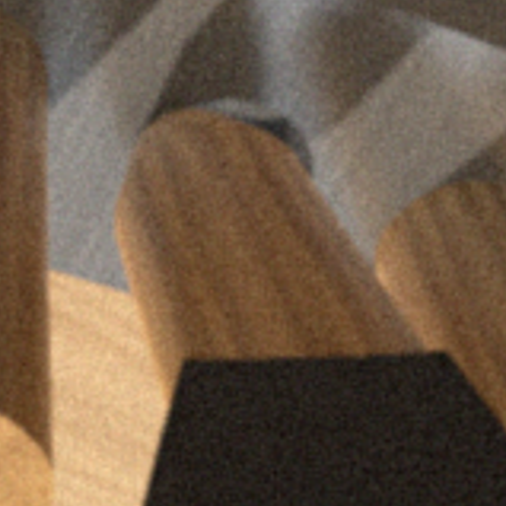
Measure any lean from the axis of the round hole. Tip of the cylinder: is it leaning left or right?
Left.

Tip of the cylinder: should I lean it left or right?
Right.

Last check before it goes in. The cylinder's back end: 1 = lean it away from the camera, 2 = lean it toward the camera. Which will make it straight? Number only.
1

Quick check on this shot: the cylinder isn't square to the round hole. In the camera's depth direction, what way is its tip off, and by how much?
Away from the camera, 10°

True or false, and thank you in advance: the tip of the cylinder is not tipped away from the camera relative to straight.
False

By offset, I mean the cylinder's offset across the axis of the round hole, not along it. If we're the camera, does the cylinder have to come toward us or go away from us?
away from us

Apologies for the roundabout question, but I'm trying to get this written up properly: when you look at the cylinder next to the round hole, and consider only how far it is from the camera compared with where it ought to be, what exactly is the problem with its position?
It's too close to the camera

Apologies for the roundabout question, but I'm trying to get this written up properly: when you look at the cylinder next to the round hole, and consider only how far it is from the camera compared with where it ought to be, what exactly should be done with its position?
Move it farther from the camera

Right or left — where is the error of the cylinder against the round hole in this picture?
Left
